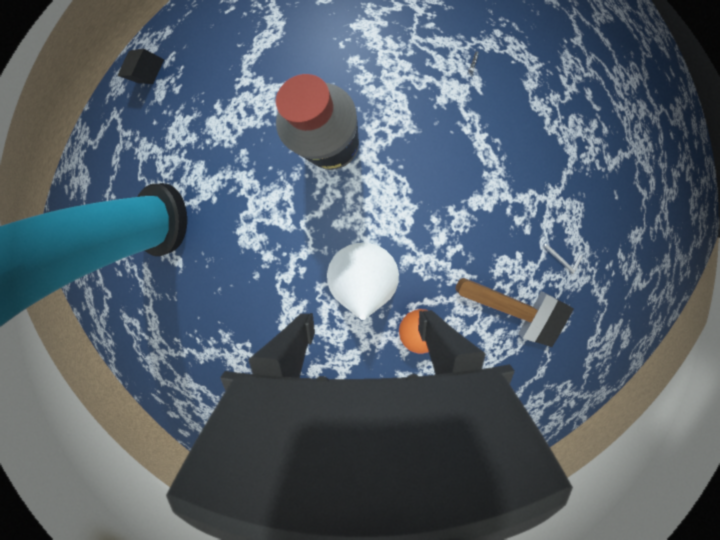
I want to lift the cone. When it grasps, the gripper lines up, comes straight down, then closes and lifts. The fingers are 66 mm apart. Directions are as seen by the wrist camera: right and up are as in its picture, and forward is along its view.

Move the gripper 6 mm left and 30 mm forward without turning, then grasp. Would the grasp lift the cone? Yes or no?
Yes

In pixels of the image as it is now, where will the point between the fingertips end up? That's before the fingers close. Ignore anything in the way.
(357, 313)

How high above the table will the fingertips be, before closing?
83 mm

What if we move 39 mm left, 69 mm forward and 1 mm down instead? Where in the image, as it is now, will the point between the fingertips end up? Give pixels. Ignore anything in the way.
(320, 307)

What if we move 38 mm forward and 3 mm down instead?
(365, 315)

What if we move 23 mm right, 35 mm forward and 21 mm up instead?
(395, 285)

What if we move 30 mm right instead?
(413, 321)
